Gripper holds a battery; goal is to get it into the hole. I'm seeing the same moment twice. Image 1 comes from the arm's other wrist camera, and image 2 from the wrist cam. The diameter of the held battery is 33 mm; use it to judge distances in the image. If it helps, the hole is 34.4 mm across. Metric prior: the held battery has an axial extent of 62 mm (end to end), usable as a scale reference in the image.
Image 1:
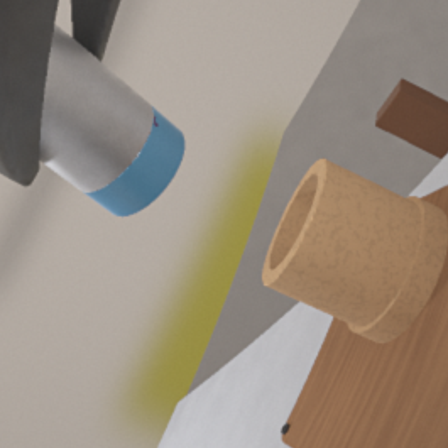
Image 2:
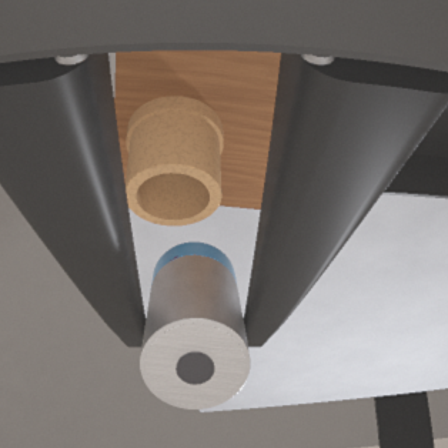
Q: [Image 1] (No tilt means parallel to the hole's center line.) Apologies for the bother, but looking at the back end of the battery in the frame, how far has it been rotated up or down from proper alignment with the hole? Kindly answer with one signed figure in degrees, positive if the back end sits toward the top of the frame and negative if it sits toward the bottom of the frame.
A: +12°
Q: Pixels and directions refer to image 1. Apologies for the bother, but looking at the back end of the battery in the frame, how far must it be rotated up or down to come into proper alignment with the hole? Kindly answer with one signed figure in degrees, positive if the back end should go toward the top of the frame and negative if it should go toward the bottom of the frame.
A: -12°
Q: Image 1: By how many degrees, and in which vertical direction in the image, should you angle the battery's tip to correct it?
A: 12° up
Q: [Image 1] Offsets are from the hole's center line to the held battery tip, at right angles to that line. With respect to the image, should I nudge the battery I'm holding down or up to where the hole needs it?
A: up
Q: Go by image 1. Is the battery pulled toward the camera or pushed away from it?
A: pulled
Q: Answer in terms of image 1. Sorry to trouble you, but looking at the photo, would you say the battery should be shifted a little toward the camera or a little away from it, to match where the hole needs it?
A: away
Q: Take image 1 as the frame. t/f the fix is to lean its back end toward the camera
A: false
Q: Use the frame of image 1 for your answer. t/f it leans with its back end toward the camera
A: true
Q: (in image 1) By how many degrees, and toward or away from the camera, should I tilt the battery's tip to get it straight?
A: 32 degrees, toward the camera.
